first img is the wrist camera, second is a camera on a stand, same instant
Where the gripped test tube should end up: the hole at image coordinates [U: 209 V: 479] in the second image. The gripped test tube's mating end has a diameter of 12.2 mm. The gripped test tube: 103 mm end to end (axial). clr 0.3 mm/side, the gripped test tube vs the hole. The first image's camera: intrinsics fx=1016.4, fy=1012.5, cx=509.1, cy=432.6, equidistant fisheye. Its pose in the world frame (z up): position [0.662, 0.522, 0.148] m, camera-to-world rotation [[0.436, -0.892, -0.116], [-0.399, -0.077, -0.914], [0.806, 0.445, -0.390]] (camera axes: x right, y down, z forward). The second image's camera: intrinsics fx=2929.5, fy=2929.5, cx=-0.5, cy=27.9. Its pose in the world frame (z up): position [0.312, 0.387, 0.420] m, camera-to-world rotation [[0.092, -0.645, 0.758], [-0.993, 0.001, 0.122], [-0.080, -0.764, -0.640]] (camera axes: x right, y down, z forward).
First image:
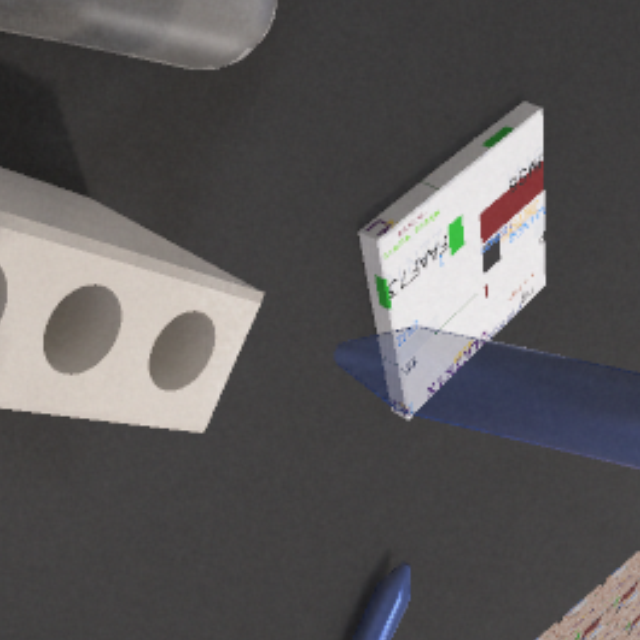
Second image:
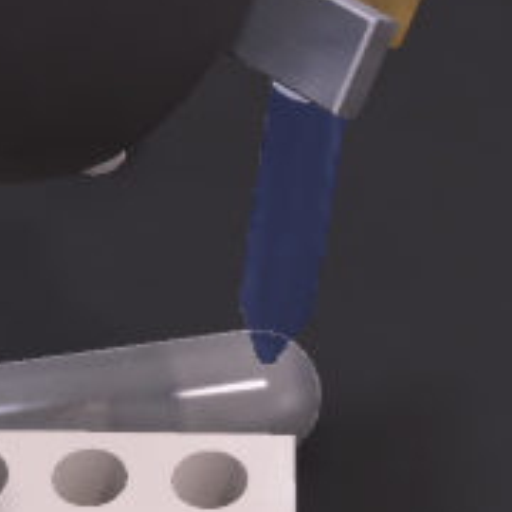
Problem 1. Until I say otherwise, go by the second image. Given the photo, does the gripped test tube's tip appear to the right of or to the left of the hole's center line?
Right

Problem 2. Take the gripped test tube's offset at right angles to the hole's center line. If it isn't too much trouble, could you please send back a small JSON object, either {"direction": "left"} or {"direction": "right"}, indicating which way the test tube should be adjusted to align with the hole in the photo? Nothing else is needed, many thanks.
{"direction": "left"}

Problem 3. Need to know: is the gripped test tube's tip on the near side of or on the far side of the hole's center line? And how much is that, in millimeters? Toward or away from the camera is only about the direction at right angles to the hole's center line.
9 mm to the far side

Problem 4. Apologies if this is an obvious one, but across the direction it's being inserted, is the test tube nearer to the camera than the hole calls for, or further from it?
further

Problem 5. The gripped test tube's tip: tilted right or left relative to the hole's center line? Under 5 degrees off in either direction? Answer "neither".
Left

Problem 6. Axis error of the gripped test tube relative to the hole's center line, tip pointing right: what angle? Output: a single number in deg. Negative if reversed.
-10

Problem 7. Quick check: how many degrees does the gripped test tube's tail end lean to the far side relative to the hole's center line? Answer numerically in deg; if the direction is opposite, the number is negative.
14

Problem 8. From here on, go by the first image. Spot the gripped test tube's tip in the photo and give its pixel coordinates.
(339, 353)

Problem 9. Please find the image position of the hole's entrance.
(182, 351)

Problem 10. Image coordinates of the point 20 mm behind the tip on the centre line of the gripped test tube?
(470, 382)

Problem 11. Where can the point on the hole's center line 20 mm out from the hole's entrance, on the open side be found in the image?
(277, 411)

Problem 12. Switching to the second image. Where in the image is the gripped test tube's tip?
(266, 358)

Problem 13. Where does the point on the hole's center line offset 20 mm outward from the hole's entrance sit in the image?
(205, 397)

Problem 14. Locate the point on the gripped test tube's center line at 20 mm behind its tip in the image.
(283, 254)

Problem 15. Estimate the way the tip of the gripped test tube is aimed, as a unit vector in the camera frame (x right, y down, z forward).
[-0.10, 0.89, 0.45]

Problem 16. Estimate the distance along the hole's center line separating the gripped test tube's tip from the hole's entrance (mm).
19

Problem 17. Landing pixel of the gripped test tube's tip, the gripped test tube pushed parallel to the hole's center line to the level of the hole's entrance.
(268, 436)

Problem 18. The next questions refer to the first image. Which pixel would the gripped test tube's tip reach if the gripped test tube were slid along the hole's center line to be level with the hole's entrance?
(249, 302)

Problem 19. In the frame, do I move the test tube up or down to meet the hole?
down
